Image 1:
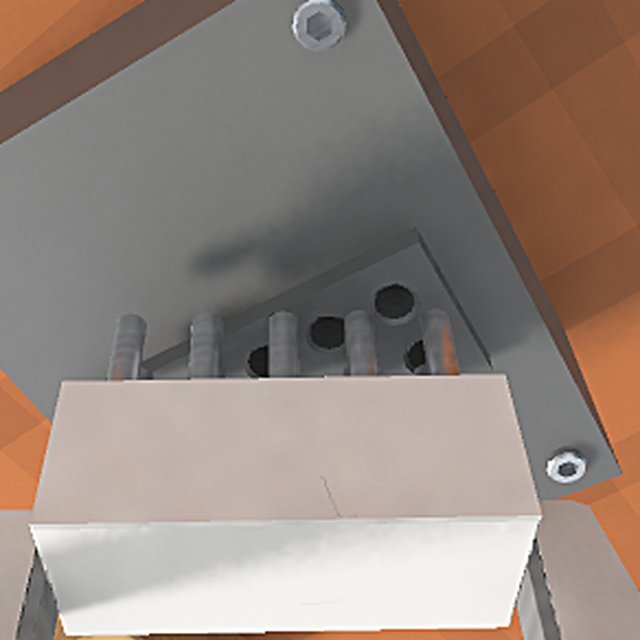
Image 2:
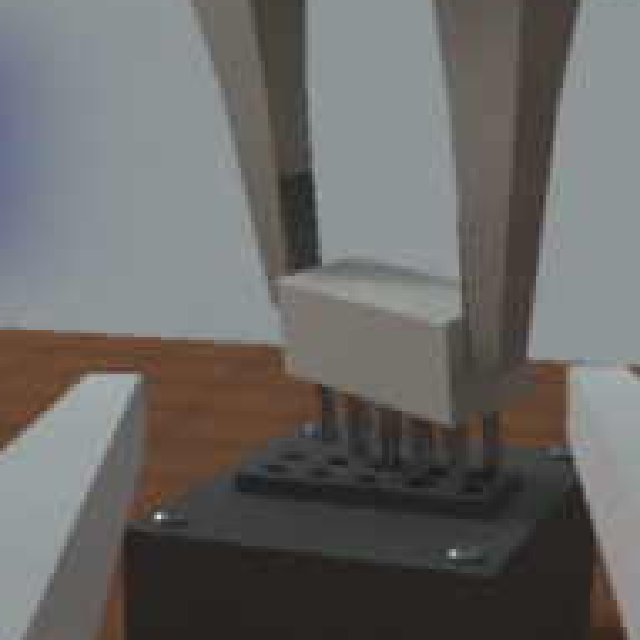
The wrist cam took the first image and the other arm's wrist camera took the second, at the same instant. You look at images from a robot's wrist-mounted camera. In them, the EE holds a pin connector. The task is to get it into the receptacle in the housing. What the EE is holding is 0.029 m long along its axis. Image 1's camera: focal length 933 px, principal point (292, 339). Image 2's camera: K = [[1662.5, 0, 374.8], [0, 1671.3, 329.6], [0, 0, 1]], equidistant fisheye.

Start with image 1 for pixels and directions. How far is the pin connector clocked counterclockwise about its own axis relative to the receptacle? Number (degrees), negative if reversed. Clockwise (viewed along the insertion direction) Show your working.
Across its leading end, its midline runs from (122, 352) to (444, 347)
Matched to the receptacle, that would run from (152, 407) to (430, 285)
So it's rolled about 30° clockwise
So: -30
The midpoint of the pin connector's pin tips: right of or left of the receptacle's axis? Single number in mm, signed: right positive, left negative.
-0.4
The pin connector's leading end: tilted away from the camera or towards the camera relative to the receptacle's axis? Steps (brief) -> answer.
Leading end at (283, 349)
20 mm back along its center line: (286, 497)
If it were straight, that would be at (277, 474)
The difference has a component of 24.6 px away from the camera
At about 8.02 px/mm, that's 24.6 / 8.02 = 3.1 mm
Its rear end leans asin(3.1 / 20) = 9° that way, so its leading end points towards the camera
So: Towards
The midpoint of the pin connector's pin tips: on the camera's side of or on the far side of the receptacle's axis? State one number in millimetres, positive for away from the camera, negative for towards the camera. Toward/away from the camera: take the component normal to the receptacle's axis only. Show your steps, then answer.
Image 1: leading end at (283, 349), receptacle at (285, 389)
Image 2: leading end at (409, 456), receptacle at (378, 472)
Let g be the gap along the axis, d the offset away from image 1's camera, and s the offset to the right in image 1
s ≈ -0.4 mm
In image 1 it looks -4.3 mm out along the axis: 0.6 g + 0.8 d = -4.3
In image 2 it looks 2.7 mm out along the axis: 0.97 g - 0.16 d - 0.21 s = 2.7
Solving: g = 1.6 mm, d = -6.6 mm
So: -6.6
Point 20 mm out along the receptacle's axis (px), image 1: (279, 514)
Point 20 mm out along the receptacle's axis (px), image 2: (381, 351)
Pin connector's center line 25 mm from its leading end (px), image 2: (398, 311)
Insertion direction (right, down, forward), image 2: [-0.02, 0.98, 0.18]
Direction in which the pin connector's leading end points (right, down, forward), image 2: [0.08, 0.95, 0.30]
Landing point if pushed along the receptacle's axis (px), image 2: (408, 465)
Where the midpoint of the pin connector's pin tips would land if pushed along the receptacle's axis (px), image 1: (284, 341)
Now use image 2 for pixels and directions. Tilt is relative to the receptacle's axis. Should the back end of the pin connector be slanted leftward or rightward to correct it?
It should be slanted rightward.
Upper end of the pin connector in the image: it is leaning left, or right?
left
